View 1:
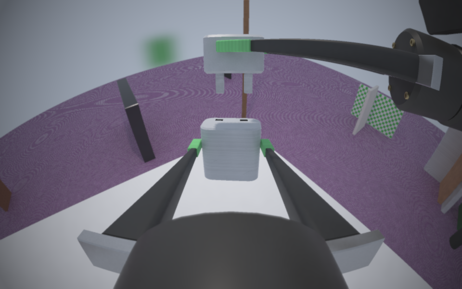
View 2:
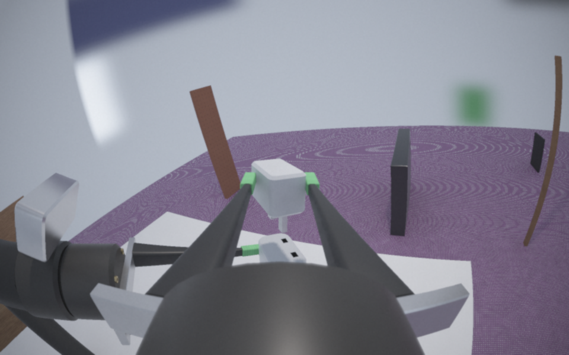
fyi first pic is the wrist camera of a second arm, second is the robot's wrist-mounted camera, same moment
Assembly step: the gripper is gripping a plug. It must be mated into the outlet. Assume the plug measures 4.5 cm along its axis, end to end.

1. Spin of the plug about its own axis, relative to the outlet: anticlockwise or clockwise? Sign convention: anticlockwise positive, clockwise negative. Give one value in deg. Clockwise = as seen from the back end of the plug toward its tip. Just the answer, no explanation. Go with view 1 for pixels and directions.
3
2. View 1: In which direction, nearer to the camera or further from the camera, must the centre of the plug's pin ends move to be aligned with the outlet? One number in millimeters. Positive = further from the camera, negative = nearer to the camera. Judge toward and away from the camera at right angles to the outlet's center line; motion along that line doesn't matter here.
12
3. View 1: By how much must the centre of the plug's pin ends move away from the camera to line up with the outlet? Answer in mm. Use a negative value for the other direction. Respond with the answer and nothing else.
12
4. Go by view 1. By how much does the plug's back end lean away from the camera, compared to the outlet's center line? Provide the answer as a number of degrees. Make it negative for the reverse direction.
0
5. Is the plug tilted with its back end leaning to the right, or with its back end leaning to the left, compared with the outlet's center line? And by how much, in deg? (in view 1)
0°
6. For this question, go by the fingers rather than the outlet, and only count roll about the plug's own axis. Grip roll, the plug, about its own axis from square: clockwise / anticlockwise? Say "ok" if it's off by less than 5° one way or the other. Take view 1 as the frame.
Anticlockwise
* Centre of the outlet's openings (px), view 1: [231, 120]
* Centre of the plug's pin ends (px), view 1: [234, 92]
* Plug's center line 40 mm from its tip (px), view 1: [233, 42]
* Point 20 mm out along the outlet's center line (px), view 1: [231, 98]
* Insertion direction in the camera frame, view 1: [0.01, 0.90, 0.43]
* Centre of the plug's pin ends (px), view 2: [276, 223]
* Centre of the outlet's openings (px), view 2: [289, 247]
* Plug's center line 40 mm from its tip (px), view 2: [276, 173]
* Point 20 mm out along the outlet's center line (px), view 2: [289, 226]
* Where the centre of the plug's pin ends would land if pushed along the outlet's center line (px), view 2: [277, 252]
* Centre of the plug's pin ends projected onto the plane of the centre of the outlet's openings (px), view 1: [234, 124]
